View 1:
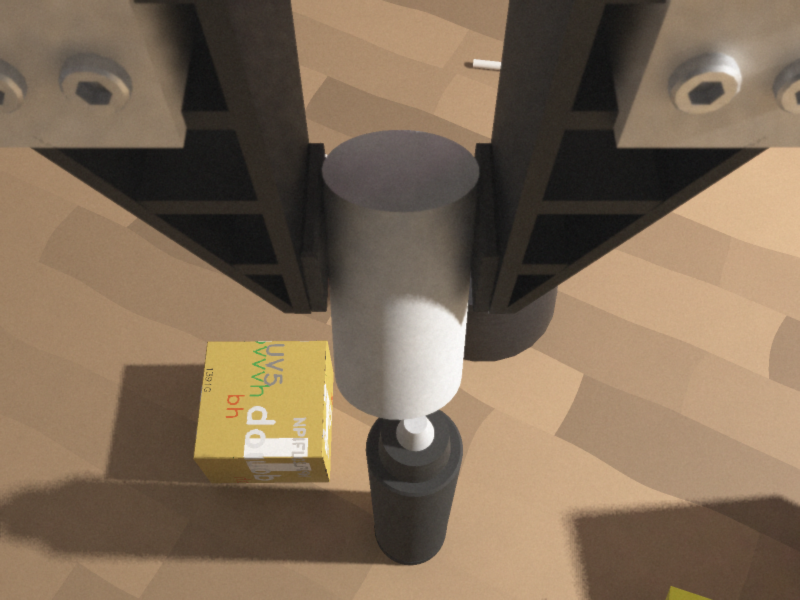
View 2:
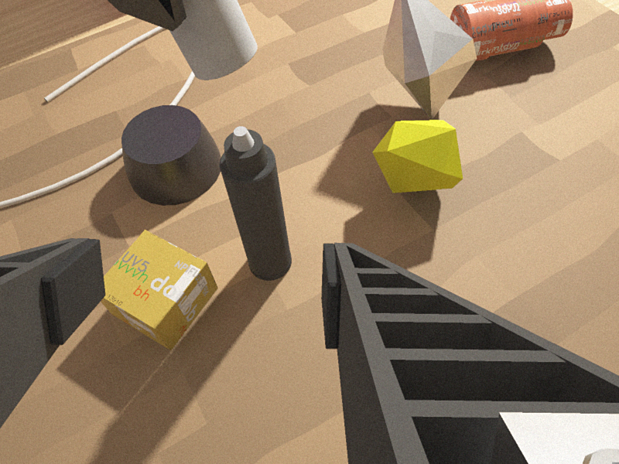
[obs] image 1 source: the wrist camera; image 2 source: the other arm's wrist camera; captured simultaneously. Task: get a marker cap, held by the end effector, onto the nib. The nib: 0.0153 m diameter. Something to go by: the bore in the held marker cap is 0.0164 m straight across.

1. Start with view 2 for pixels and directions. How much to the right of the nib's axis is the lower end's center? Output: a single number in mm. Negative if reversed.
0.5
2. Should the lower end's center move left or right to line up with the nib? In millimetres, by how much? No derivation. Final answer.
0.5 mm left
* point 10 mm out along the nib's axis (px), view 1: (416, 403)
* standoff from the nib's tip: 33.2 mm
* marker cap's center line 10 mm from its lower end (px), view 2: (209, 27)
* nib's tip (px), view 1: (415, 422)
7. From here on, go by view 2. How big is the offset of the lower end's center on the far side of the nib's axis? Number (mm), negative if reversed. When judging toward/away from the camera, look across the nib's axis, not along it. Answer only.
-5.2
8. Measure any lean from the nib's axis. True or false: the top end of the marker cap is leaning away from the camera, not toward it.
True
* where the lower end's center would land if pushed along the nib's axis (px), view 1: (398, 442)
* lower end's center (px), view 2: (226, 60)
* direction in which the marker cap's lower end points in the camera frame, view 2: [0.35, 0.66, 0.67]
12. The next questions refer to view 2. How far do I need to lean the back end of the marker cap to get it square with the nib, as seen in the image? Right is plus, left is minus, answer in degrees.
14°
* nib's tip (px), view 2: (240, 131)
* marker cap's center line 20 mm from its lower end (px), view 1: (399, 271)
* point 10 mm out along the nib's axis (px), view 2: (235, 109)
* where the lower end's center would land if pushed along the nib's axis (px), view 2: (244, 141)
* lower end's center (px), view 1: (398, 372)
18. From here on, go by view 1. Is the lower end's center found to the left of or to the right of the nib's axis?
left
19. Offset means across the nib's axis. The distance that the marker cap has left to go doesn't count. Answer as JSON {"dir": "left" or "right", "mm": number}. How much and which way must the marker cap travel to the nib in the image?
{"dir": "right", "mm": 3.2}
